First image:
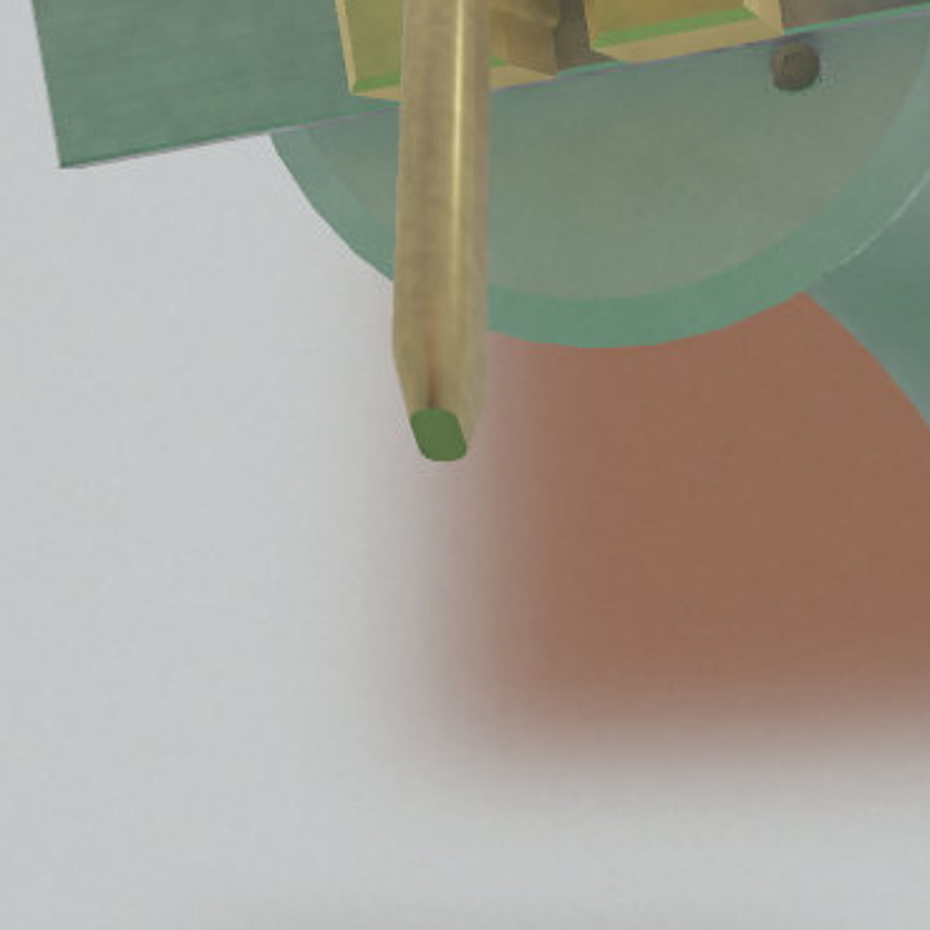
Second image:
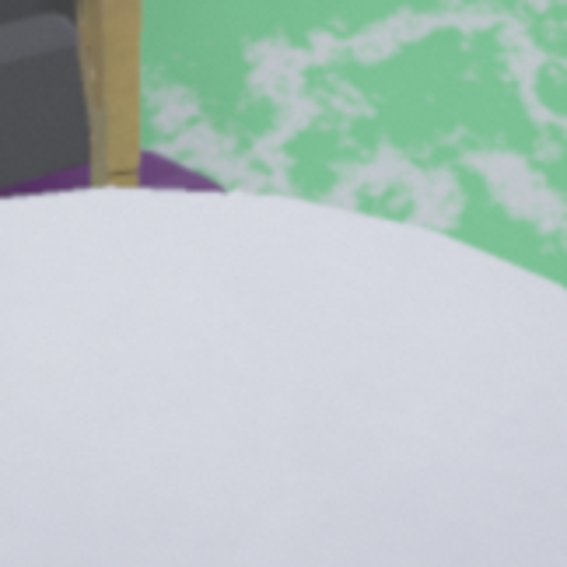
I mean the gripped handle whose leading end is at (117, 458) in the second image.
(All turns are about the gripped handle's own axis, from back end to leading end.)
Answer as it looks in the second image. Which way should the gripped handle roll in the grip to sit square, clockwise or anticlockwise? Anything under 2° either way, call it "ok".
clockwise

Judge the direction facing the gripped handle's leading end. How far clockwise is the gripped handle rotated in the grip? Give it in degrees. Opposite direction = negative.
6.5
